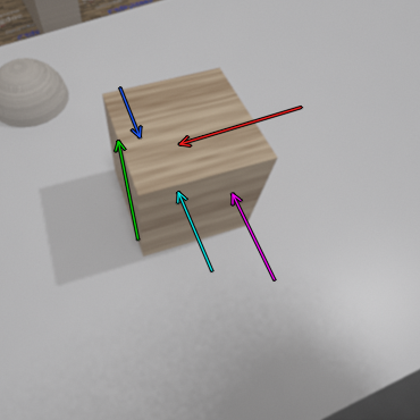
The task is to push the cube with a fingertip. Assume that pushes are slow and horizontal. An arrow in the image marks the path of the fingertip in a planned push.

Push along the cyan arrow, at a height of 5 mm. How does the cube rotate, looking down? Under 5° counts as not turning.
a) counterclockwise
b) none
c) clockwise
b

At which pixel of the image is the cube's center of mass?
(180, 165)

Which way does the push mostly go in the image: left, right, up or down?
up
